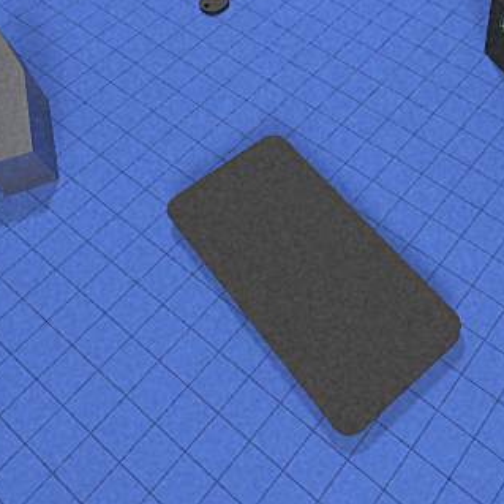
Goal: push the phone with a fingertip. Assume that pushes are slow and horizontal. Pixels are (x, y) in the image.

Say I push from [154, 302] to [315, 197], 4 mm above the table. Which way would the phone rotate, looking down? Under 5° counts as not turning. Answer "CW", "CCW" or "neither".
CW
